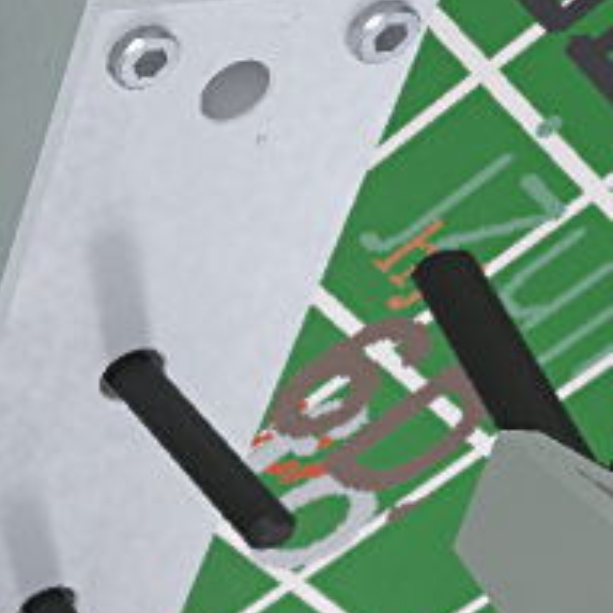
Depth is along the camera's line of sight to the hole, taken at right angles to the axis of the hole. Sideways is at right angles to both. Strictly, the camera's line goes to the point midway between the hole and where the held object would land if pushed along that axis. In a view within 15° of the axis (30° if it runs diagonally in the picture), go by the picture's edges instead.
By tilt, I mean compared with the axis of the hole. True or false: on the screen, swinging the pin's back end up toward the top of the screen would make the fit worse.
False

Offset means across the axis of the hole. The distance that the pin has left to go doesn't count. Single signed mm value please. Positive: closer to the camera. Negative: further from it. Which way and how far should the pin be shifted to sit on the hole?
3.4

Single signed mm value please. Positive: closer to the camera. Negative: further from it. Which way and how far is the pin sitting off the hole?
-3.4
